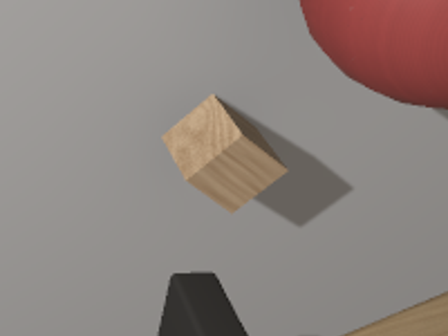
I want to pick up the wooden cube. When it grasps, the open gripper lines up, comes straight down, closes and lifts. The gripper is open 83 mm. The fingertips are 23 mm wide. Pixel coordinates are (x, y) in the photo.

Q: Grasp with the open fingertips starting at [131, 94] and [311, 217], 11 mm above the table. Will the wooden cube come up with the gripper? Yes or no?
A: Yes
